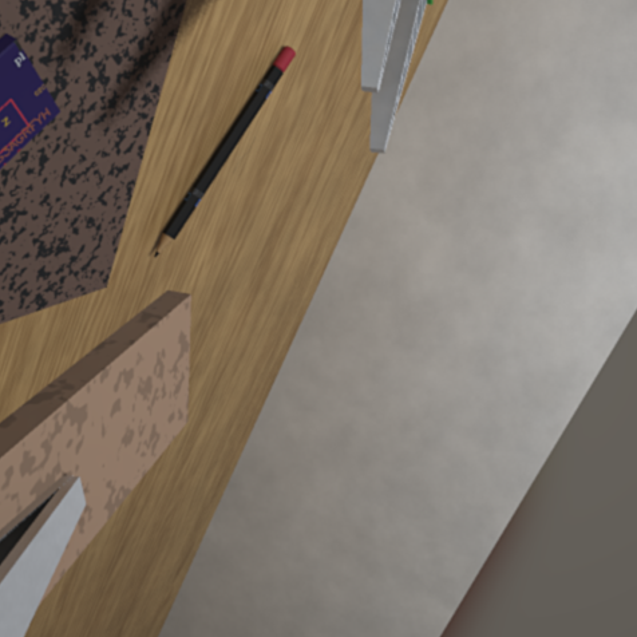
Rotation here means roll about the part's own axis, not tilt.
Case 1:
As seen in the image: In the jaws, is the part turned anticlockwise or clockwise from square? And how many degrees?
9.5 deg clockwise
